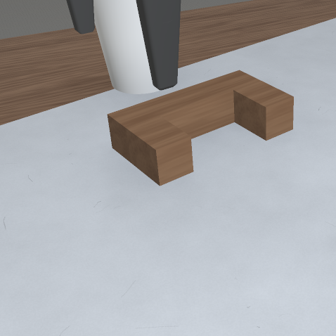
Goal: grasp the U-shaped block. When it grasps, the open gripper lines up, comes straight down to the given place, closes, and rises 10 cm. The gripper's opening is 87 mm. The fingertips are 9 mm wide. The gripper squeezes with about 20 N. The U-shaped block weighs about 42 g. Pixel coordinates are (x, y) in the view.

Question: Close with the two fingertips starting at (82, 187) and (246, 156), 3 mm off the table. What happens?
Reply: It's held firmly, and lifts cleanly.
